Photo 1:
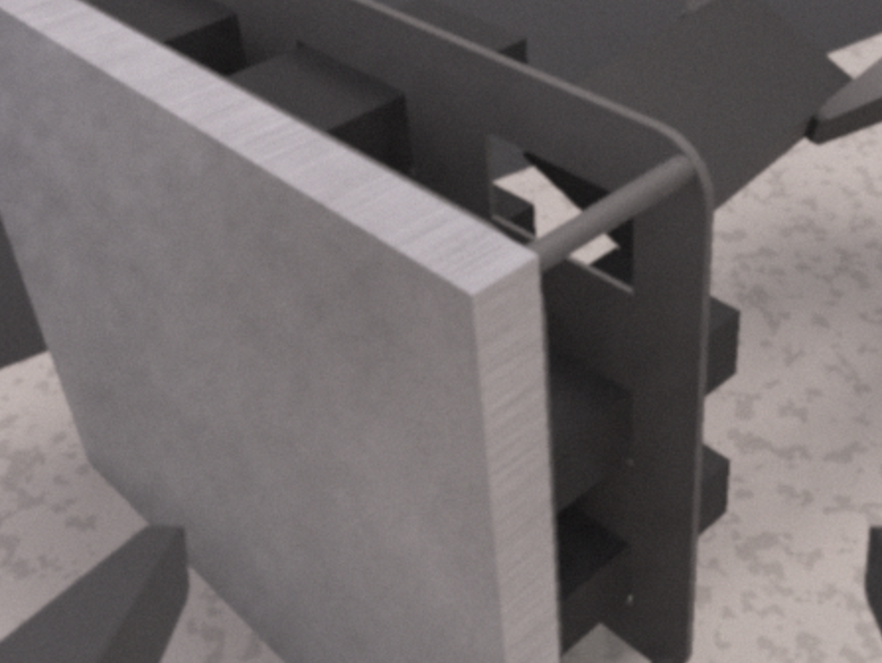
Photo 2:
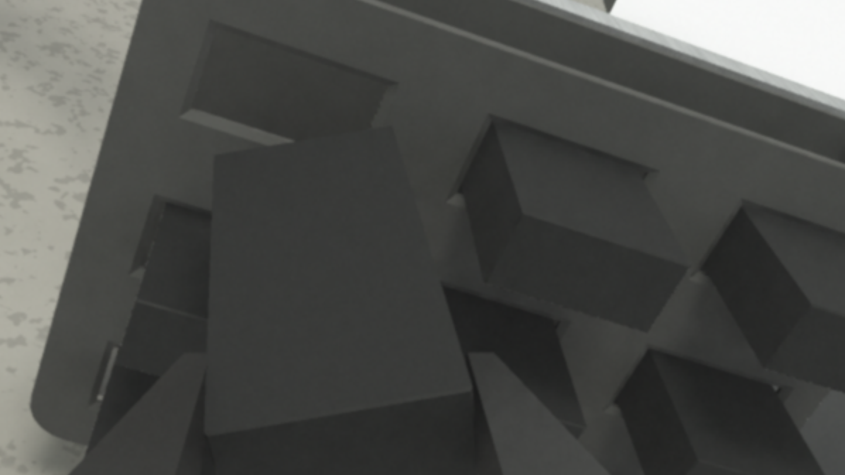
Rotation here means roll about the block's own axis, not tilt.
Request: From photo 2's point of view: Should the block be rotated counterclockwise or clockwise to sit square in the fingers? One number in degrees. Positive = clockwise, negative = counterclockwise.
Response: 8

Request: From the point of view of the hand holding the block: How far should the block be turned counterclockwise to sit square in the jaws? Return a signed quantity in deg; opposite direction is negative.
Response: -8

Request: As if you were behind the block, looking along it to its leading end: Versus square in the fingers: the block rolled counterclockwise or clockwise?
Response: Counterclockwise
